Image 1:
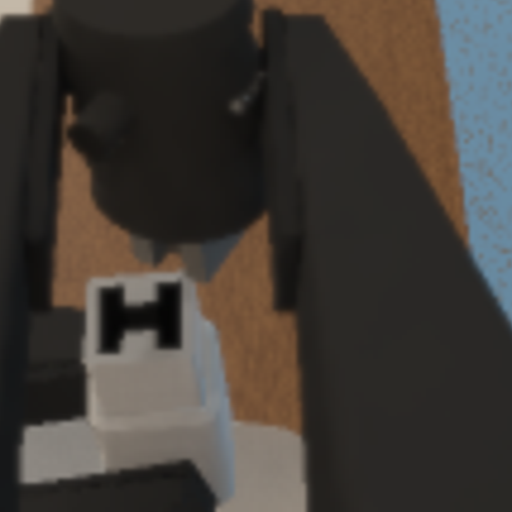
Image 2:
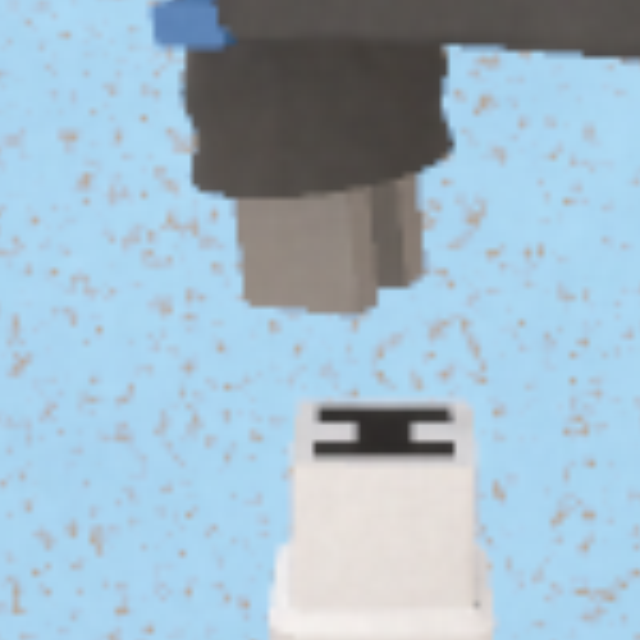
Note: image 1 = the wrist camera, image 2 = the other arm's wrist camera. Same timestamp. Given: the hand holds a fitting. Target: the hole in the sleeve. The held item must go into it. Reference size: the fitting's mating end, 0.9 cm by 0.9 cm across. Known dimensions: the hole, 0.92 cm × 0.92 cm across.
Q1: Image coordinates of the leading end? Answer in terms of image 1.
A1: (192, 246)

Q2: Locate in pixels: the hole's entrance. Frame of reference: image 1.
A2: (139, 317)

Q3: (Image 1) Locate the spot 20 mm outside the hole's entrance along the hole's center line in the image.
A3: (111, 201)

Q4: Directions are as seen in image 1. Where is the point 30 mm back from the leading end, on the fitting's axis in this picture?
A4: (154, 24)

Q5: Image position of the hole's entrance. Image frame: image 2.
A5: (384, 431)

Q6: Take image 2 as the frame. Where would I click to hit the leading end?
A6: (336, 292)

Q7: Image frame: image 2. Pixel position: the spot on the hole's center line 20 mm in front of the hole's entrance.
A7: (388, 135)

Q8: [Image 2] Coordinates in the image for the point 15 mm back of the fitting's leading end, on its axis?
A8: (315, 76)

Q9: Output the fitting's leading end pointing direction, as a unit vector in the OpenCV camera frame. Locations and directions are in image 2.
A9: [0.08, 0.92, 0.38]

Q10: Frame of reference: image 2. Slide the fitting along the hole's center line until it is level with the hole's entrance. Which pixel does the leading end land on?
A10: (336, 395)

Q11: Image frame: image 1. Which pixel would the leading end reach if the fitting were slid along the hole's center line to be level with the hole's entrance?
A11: (200, 287)

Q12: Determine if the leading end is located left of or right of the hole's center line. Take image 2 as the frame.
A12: Left

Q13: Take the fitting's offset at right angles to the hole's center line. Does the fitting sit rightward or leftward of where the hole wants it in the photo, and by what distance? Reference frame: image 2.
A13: Leftward, 3.3 mm

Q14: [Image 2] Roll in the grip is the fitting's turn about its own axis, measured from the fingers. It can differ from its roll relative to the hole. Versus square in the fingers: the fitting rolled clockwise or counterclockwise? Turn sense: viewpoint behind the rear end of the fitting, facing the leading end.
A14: Clockwise

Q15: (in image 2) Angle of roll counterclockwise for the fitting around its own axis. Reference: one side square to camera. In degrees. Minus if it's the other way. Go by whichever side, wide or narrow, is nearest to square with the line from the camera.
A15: -34.1

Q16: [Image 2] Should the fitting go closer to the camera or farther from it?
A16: Closer

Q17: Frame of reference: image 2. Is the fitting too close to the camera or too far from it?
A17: Too far

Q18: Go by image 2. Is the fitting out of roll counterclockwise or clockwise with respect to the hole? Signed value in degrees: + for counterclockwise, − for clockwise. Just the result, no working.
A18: -30.8

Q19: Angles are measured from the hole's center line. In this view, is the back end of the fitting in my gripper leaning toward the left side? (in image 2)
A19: Yes
